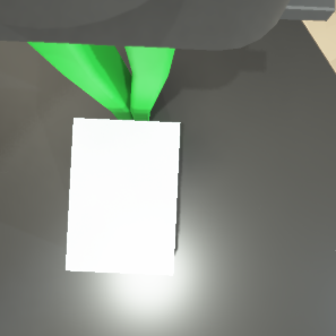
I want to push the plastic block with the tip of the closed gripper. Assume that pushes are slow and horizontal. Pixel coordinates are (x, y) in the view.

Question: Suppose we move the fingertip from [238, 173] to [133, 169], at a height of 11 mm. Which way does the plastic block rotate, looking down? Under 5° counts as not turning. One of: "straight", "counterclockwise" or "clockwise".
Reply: counterclockwise
